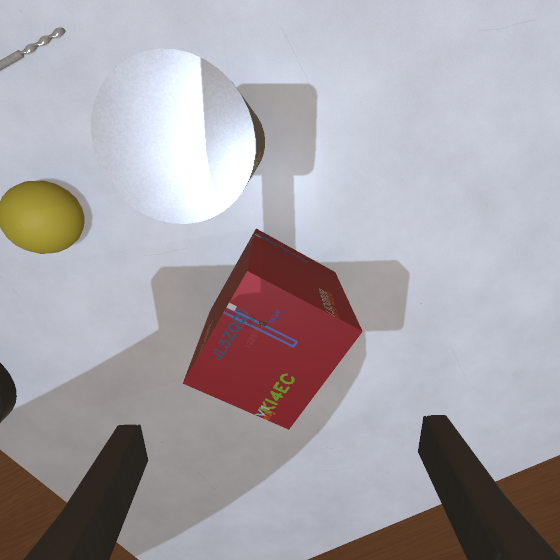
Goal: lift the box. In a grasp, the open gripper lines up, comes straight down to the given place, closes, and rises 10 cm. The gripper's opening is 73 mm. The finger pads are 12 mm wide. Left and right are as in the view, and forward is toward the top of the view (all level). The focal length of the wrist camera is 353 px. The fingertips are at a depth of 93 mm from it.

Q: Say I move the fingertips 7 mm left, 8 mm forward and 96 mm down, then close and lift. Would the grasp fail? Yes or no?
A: Yes

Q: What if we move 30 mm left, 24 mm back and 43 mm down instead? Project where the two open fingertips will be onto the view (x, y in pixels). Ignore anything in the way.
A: (113, 404) and (295, 398)

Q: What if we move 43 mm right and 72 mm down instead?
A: (293, 315) and (453, 311)

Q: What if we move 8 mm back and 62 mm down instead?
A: (195, 342) and (363, 337)
